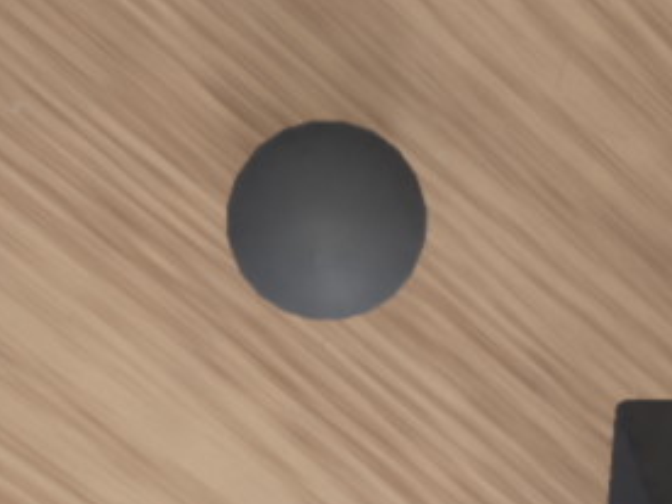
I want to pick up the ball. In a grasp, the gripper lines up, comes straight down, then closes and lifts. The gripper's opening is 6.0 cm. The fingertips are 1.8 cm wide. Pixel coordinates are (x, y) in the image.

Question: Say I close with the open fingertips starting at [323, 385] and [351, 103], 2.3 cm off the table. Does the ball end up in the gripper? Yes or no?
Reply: Yes
